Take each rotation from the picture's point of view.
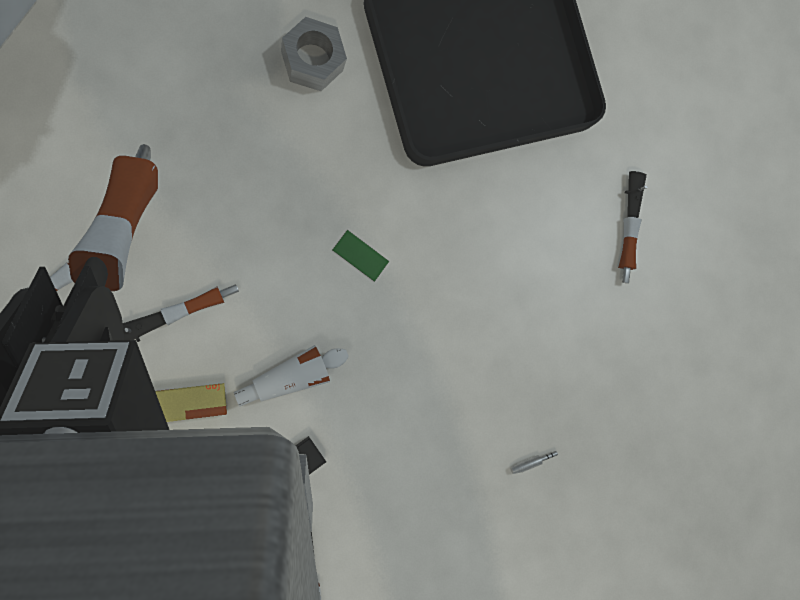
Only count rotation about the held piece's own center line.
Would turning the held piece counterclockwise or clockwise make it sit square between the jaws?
counterclockwise
